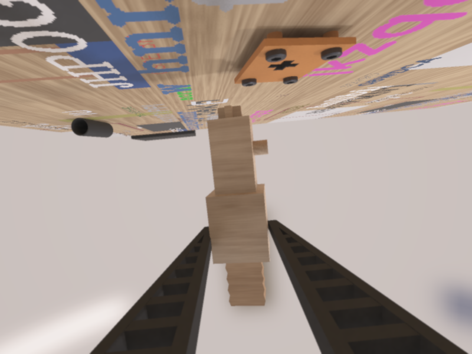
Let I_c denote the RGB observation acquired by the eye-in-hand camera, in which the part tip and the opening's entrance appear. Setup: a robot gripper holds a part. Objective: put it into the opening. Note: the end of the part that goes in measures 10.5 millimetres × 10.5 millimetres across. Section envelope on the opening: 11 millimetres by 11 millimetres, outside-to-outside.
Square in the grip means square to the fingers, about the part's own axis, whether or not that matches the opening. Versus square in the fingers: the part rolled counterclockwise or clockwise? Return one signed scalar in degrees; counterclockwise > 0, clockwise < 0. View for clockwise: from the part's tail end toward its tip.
8

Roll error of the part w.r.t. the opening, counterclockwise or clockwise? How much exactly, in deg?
19° counterclockwise

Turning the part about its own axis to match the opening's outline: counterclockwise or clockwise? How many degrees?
19° clockwise

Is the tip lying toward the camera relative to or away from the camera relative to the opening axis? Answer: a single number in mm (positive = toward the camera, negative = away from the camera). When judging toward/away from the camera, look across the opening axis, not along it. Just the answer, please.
-12.1

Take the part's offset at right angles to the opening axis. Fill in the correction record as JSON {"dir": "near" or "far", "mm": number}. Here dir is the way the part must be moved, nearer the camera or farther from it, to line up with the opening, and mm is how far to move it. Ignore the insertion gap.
{"dir": "near", "mm": 12.1}

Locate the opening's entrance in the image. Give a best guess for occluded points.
(283, 65)

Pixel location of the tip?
(229, 107)

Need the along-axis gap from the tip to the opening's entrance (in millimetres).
11.3

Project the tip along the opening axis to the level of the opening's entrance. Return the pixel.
(226, 80)

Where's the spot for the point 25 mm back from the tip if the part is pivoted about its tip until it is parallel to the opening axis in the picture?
(234, 162)

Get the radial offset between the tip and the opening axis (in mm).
26.5
